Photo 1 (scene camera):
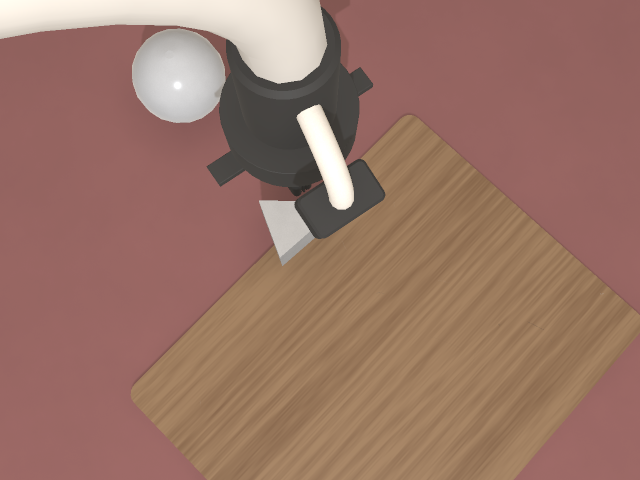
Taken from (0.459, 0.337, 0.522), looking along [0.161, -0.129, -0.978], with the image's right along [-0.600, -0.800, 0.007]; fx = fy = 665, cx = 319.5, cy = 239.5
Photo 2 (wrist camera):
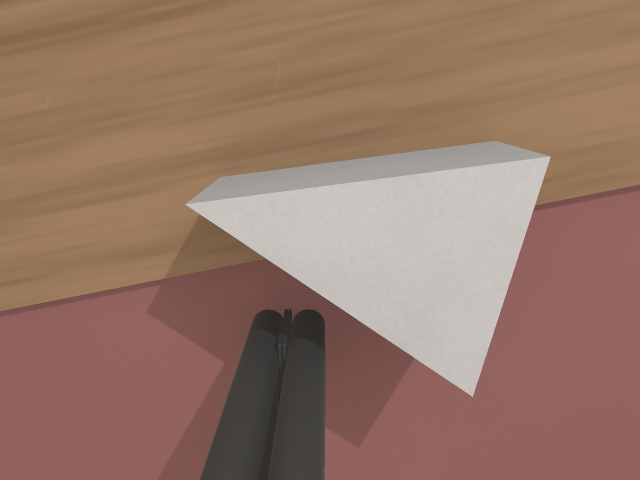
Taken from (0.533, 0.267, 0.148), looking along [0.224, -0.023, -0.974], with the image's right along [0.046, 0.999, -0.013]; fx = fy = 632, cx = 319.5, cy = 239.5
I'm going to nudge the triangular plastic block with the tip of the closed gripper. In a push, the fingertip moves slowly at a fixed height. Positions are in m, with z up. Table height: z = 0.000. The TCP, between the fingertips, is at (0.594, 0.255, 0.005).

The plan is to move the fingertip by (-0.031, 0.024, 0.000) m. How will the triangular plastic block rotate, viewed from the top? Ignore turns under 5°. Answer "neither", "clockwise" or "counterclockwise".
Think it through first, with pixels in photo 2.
The push goes from (289, 353) to (384, 224).
In photo 2, it goes mostly up.
The center of mass is at (392, 234). Projected to the push's height, it's at (386, 220).
The push's line passes through the center of mass.
Pushing up, through the center of mass, slides it with almost no turn.
Answer: neither
